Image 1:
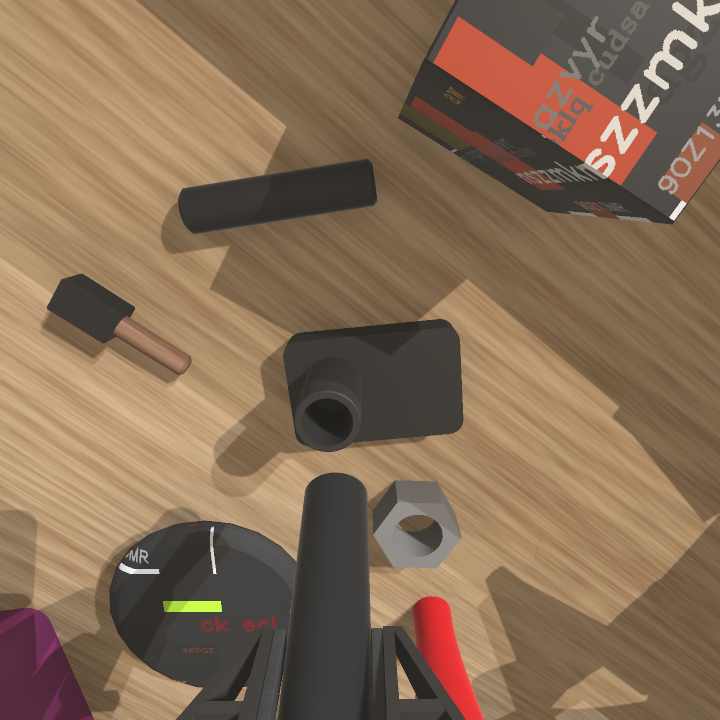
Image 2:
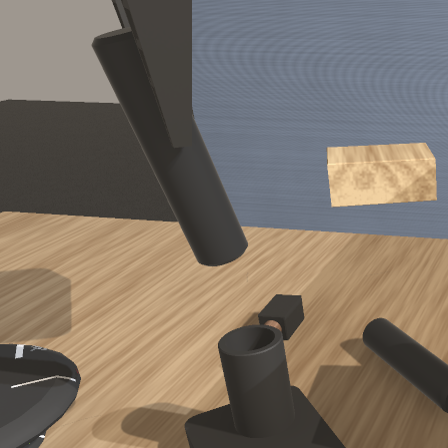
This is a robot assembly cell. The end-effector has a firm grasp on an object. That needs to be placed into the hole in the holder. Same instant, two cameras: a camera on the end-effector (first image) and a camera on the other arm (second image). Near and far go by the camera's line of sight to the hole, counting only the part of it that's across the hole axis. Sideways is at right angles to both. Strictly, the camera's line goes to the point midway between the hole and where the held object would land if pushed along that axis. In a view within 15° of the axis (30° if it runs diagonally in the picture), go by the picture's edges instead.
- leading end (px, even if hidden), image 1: [336, 492]
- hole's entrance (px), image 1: [327, 422]
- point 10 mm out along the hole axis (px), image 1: [324, 436]
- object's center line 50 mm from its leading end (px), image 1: [326, 706]
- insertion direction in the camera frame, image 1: [0.01, -0.31, 0.95]
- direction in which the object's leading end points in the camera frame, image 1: [-0.01, -0.51, 0.86]
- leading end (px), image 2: [224, 255]
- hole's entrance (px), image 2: [250, 338]
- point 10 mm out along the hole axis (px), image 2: [245, 313]
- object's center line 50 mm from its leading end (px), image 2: [152, 98]
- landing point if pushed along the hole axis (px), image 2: [242, 347]
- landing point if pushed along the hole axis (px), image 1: [341, 432]

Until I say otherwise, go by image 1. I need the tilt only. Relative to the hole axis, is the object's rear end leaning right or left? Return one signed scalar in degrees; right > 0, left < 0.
+2

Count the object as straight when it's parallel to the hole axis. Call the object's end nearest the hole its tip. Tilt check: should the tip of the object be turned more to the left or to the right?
right

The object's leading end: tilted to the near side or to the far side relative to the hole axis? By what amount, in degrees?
near side, 12°

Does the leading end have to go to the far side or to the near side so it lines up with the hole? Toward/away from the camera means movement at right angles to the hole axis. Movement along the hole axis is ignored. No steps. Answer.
near side

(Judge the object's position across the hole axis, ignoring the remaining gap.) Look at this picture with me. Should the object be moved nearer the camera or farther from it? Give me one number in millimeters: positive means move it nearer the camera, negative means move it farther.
+3 mm

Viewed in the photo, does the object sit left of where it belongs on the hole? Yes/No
No

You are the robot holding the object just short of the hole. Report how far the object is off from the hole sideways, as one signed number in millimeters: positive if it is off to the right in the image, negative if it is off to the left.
+5 mm

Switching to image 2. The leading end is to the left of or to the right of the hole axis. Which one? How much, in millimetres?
left, 3 mm

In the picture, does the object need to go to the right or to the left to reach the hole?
It needs to go to the right.
